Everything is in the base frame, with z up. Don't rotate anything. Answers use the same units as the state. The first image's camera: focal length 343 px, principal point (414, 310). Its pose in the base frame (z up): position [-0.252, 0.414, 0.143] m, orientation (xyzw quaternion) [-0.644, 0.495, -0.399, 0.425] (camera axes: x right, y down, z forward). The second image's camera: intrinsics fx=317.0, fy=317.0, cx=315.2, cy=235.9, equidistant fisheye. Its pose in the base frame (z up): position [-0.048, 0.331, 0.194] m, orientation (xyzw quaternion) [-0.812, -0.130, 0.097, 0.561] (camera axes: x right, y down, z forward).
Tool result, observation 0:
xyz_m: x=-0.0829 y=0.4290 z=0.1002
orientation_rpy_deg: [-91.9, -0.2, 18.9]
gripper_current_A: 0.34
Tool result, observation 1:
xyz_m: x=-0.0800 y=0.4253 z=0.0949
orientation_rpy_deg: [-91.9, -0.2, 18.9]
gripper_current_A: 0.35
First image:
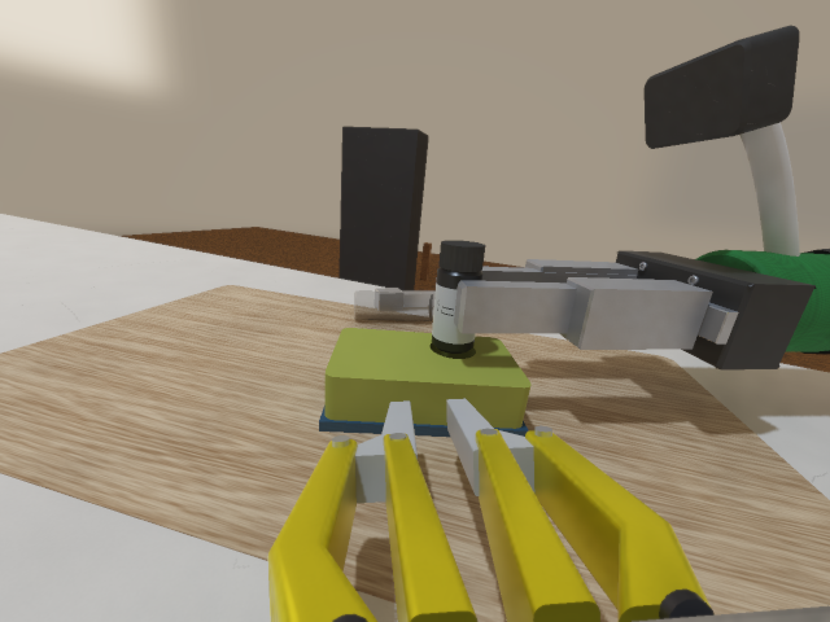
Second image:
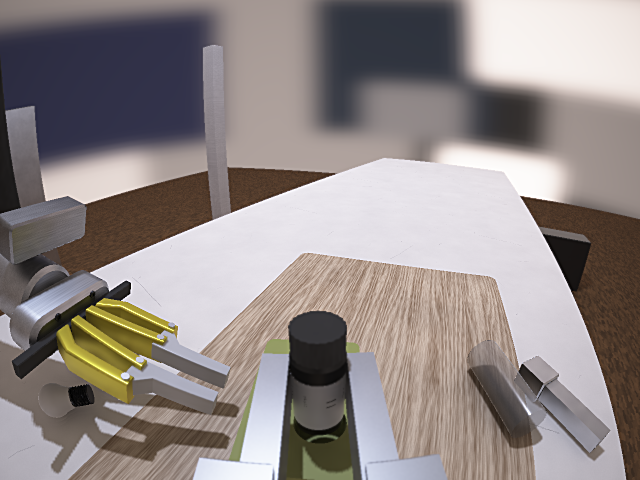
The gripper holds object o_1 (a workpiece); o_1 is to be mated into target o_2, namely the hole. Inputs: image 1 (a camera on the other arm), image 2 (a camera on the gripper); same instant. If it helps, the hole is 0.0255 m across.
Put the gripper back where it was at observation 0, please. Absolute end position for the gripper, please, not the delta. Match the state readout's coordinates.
x=-0.0829 y=0.4290 z=0.1002
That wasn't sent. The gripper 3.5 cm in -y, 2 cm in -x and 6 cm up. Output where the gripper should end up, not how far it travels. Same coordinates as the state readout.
x=-0.1000 y=0.3903 z=0.1549
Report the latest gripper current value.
0.35 A
